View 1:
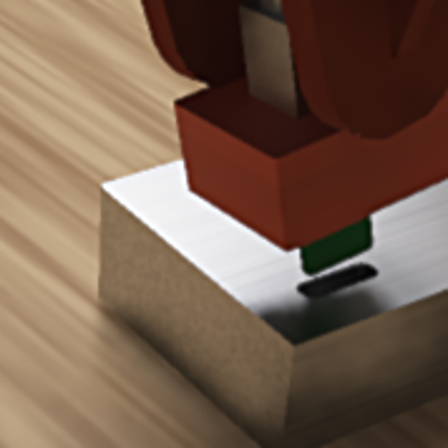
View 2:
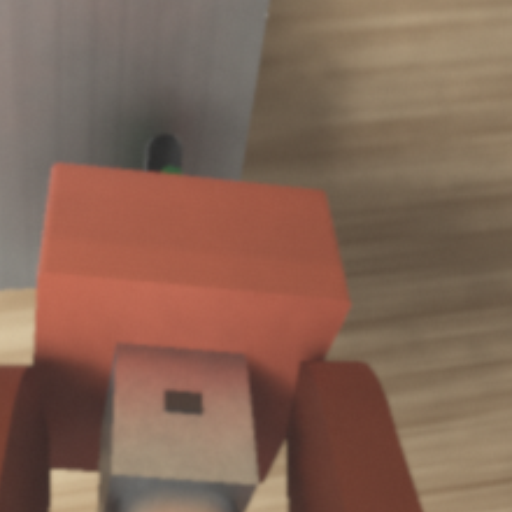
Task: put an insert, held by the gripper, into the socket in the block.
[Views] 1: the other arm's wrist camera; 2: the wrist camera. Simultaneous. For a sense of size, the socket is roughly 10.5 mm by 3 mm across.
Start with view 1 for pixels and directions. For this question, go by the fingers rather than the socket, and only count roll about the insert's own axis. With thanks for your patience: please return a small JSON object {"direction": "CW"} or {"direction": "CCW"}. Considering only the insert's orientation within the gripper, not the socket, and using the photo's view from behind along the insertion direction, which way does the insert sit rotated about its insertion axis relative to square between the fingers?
{"direction": "CW"}

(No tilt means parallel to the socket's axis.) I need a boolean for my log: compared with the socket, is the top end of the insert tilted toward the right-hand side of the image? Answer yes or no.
no

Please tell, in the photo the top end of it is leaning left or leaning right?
left

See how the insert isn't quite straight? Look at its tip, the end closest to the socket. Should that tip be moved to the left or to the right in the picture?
Left

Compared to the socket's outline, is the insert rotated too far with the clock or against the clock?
with

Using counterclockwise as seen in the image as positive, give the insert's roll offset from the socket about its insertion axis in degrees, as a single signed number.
-3.1
